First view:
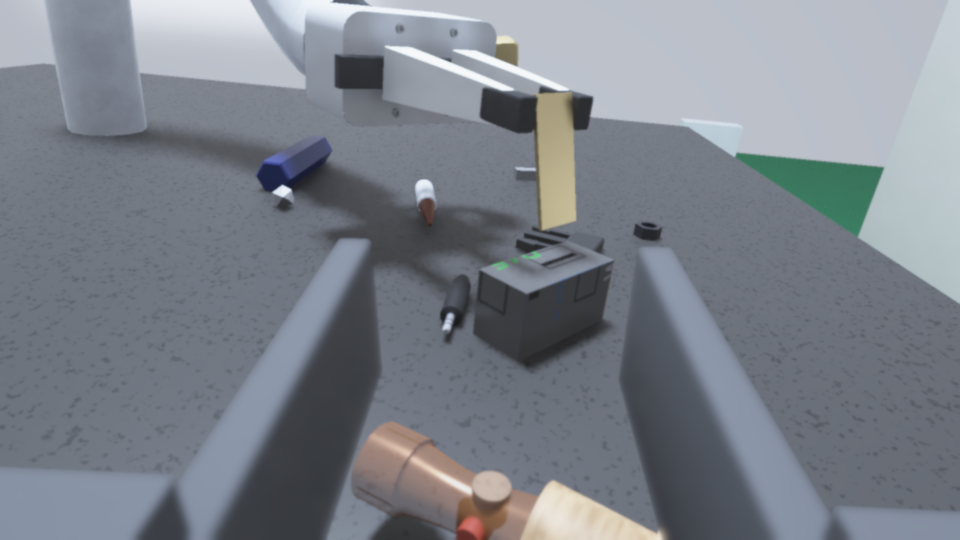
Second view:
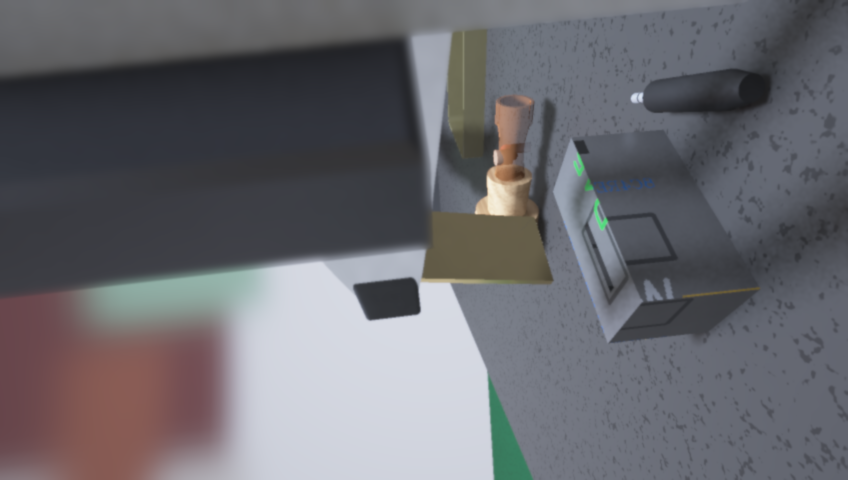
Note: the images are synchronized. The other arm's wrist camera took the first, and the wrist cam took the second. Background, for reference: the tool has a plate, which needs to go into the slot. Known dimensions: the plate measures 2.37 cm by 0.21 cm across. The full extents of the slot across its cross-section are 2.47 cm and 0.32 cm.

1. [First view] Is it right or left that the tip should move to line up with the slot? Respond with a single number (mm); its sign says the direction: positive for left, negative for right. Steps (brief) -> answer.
Tip at [557, 225], slot at [559, 259]
Gap along the axis ≈ 16.9 mm
Pushed straight in, it lands at [552, 260]
Its miss has a component of 6.5 px left
Scale that way ≈ 2.19 px/mm
Offset = 6.5 / 2.19 = 3.0 mm
Answer: -3.0

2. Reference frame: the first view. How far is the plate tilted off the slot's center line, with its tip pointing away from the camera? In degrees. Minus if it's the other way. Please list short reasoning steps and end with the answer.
If it were straight, the plate would be seen about 71° from end-on
It's seen about 79° from end-on
Its rear end leans 79 - 71 = 8° farther from the camera, so its tip points closer to the camera
Answer: -8

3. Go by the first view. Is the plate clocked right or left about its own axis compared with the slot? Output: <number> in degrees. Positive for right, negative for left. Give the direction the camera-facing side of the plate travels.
-1

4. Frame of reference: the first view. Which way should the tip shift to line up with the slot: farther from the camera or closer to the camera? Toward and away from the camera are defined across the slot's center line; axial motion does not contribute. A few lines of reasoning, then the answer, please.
The first view: tip at [557, 225], slot at [559, 259]
The second view: tip at [542, 249], slot at [598, 255]
Let g be the gap along the axis, d the offset away from the first view's camera, and s the offset to the right in the first view
s ≈ -3.0 mm
In the first view it looks 14.8 mm out along the axis: 0.92 g + 0.38 d = 14.8
In the second view it looks 15.8 mm out along the axis: 0.92 g - 0.37 d + 0.16 s = 15.8
Solving: g = 16.9 mm, d = -2.0 mm
Answer: farther

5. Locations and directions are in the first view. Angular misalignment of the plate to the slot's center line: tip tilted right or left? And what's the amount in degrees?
right, 11°

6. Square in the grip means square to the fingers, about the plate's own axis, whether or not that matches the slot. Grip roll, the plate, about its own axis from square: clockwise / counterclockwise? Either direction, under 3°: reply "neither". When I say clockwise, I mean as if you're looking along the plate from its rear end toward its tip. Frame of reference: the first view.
counterclockwise
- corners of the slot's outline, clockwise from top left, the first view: [539, 264], [572, 252], [578, 254], [544, 266]
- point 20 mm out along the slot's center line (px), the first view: [565, 218]
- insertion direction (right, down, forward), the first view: [-0.09, 0.91, 0.41]
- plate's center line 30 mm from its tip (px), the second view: [449, 246]
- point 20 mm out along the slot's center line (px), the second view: [535, 261]
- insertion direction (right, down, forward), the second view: [0.99, -0.10, 0.06]
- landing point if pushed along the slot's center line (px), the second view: [595, 244]
